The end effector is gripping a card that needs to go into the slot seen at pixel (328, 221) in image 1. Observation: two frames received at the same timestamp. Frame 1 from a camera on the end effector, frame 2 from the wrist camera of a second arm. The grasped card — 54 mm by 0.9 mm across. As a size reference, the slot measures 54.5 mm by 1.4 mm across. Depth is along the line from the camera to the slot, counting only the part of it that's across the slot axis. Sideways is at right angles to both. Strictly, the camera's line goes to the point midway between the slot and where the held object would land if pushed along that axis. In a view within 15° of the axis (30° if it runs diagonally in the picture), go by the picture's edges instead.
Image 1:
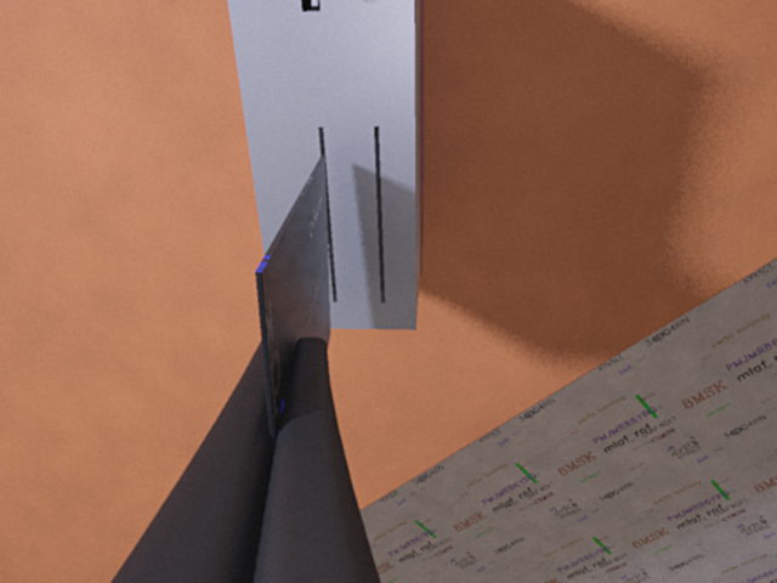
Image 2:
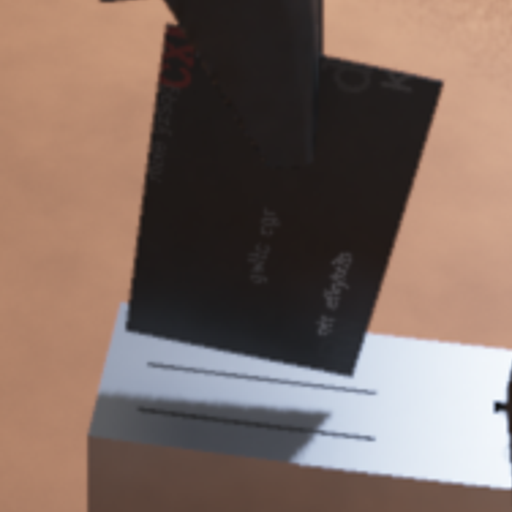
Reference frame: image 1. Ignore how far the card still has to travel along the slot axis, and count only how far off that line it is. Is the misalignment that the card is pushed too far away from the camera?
Yes

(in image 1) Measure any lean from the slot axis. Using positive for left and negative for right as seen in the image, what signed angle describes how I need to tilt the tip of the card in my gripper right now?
-3°

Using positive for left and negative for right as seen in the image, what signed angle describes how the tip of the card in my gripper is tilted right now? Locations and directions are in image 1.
3°

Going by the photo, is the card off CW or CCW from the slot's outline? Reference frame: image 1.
It's off 2° CW.

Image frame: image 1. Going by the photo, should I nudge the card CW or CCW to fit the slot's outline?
Nudge it 2° CCW.

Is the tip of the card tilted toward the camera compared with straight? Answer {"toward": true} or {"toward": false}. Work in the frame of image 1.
{"toward": false}

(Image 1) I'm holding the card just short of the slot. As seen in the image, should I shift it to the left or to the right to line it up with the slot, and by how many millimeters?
To the left, 3 mm

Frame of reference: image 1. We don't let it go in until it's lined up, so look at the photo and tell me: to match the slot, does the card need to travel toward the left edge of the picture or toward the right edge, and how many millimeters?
Toward the left edge, 3 mm

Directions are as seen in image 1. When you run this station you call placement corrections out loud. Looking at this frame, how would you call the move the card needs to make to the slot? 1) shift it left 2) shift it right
1
